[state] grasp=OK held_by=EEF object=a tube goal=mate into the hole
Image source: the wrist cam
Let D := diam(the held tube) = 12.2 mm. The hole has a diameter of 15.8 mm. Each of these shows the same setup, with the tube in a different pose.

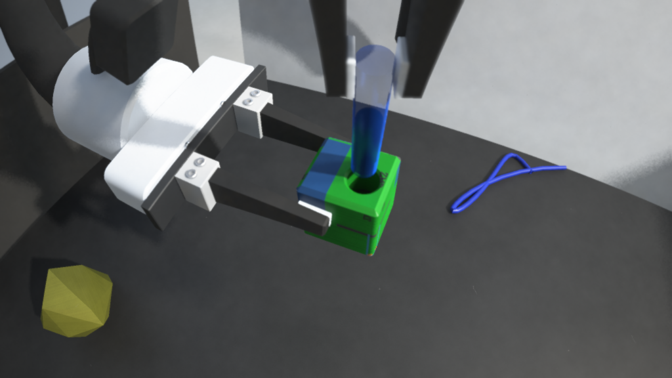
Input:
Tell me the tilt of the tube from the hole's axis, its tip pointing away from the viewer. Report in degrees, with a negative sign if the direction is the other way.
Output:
15
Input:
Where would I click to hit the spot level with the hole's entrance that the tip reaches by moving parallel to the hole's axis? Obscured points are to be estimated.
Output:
(363, 171)

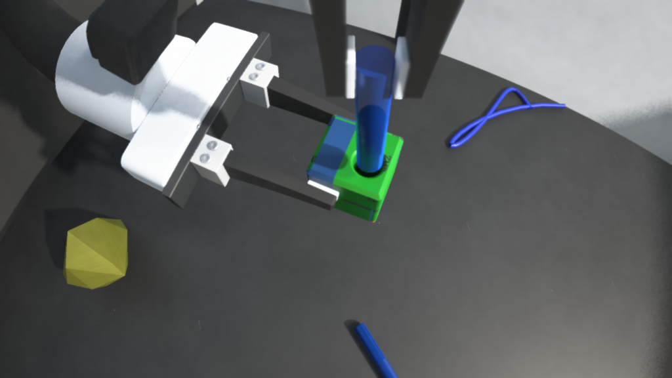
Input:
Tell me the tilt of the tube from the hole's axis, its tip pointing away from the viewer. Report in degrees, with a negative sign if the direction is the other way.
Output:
3
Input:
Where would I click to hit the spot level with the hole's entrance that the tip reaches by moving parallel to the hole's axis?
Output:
(368, 170)
